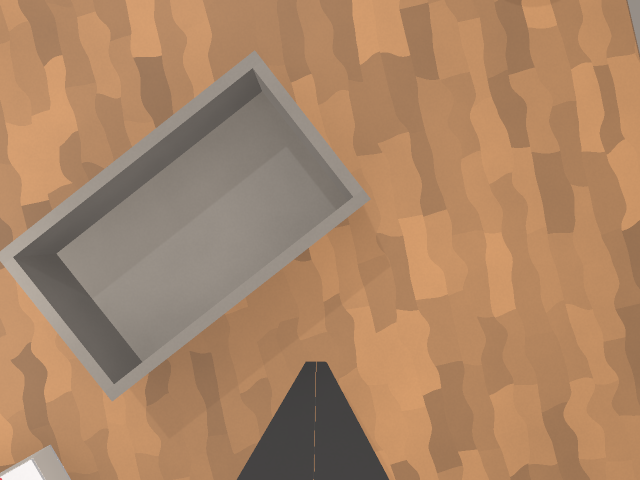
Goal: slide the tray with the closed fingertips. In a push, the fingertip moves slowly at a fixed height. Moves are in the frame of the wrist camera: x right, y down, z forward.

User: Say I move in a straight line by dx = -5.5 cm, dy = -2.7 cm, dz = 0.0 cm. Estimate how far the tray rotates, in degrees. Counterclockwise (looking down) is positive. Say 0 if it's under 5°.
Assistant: -23
